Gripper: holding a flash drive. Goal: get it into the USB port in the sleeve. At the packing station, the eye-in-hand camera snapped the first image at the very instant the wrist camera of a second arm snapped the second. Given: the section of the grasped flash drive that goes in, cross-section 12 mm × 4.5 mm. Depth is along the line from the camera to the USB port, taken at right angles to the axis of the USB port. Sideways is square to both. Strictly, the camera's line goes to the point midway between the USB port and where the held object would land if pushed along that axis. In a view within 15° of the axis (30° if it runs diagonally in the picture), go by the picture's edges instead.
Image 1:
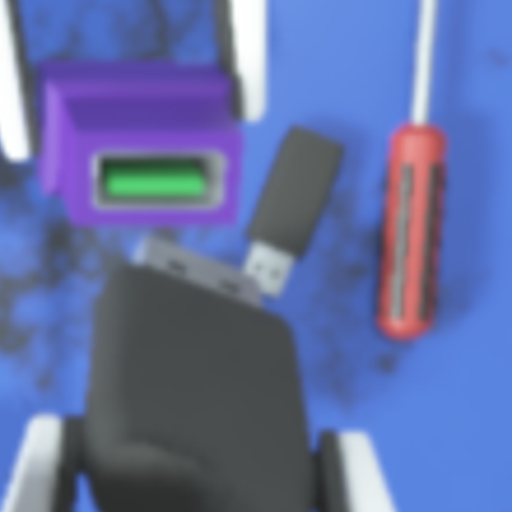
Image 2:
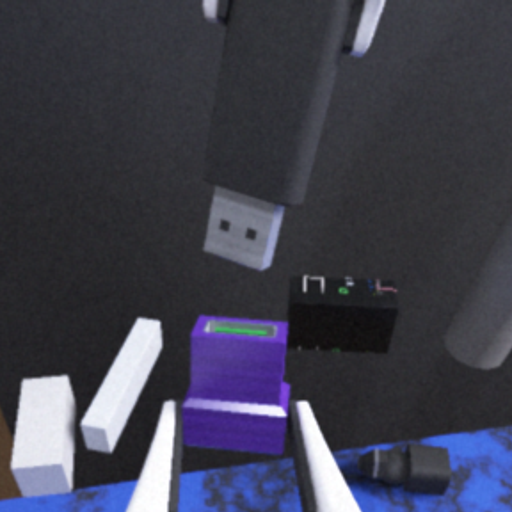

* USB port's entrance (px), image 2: [240, 328]
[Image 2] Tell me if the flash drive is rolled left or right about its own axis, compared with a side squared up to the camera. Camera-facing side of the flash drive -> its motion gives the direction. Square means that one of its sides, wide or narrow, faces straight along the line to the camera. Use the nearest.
left
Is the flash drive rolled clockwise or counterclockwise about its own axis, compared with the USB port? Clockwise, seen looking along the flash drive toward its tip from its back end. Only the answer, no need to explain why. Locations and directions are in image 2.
clockwise
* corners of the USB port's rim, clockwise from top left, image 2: [209, 320], [275, 326], [273, 337], [204, 331]
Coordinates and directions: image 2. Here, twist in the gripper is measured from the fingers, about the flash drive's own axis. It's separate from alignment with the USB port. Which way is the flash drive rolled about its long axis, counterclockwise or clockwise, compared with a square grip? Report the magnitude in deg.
18.9° clockwise
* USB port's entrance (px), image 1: [158, 180]
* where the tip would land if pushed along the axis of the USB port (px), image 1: [173, 234]
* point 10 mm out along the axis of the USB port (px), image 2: [242, 276]
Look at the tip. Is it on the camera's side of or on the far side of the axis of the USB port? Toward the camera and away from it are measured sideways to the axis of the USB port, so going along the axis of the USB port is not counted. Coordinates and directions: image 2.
far side
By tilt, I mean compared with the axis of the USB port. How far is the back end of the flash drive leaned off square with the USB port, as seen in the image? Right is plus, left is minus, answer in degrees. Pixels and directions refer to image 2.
9.8°
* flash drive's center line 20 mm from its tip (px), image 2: [261, 142]
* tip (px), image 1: [193, 274]
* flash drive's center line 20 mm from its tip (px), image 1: [195, 363]
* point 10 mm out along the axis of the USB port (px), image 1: [175, 213]
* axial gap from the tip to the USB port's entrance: 0.011 m
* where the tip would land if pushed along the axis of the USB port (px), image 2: [234, 316]
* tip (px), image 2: [236, 258]
